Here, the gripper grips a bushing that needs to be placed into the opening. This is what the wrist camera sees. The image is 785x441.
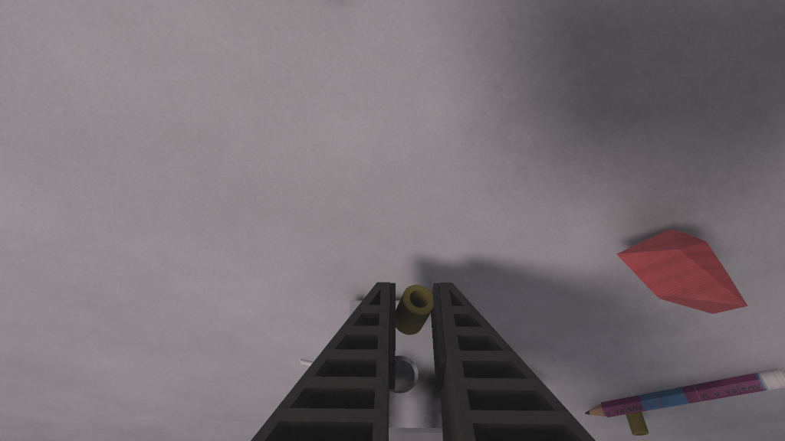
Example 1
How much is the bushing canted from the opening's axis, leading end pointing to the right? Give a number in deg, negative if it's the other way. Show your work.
Leading end at x=408, y=320
10 mm back along its center line: x=415, y=305
If it were straight, that would be at x=408, y=305
The difference has a component of 6.7 px to the right
At about 3.23 px/mm, that's 6.7 / 3.23 = 2.1 mm
Its rear end leans asin(2.1 / 10) = 12° that way, so its leading end points to the left
Final answer: -12
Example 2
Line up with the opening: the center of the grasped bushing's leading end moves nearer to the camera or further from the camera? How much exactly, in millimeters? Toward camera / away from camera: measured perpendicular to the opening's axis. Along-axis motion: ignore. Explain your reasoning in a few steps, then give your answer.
Leading end at x=408, y=320, opening at x=399, y=373
Gap along the axis ≈ 20.9 mm
Pushed straight in, it lands at x=406, y=346
Its miss has a component of 27.7 px further from the camera
Scale that way ≈ 2.73 px/mm
Offset = 27.7 / 2.73 = 10.1 mm
Final answer: nearer, 10.1 mm
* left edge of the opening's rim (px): x=383, y=373
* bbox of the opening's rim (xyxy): [384, 358, 414, 389]
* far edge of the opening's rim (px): x=400, y=358
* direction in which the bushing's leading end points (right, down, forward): [-0.20, 0.63, 0.75]
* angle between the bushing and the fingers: 82°
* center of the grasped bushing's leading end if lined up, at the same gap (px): x=400, y=349
